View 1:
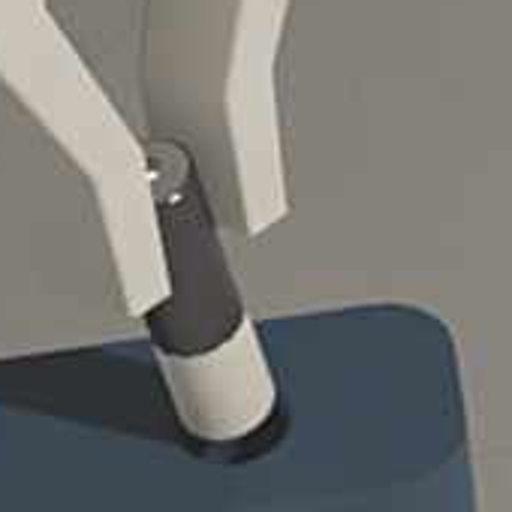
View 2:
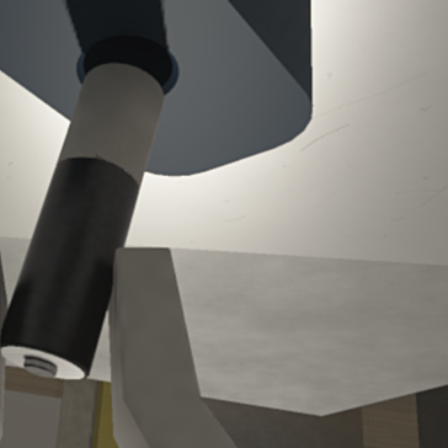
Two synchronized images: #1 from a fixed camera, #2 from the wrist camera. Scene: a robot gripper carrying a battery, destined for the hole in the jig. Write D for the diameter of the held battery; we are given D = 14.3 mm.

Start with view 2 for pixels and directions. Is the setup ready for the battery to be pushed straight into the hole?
Not yet. Swing the battery's tail end 9° right, pivoting on its tip. Then guide it straight in.
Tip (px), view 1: (227, 402)
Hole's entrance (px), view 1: (232, 423)
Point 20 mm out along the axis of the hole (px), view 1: (215, 323)
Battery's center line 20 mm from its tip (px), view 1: (195, 314)
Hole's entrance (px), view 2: (127, 72)
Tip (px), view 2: (123, 92)
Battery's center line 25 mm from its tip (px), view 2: (86, 216)
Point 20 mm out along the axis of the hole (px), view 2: (116, 172)
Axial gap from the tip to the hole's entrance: 4.2 mm
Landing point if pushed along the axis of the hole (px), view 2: (125, 72)
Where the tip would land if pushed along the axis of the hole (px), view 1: (230, 423)

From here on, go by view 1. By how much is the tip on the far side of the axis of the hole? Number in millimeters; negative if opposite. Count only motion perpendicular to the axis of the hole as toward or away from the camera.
0.0

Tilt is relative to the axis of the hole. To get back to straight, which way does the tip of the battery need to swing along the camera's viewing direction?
Toward the camera
